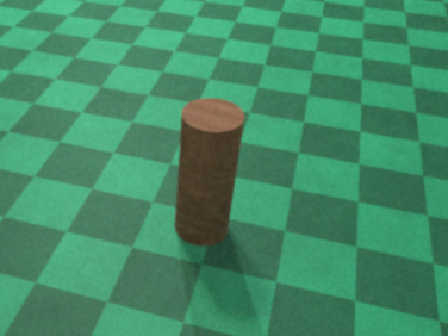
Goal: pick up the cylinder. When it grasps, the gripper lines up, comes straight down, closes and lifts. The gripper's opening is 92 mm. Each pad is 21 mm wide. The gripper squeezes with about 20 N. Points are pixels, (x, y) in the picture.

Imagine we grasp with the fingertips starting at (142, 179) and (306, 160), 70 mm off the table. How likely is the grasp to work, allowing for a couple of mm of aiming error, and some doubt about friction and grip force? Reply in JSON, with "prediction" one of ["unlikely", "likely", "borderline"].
{"prediction": "unlikely"}
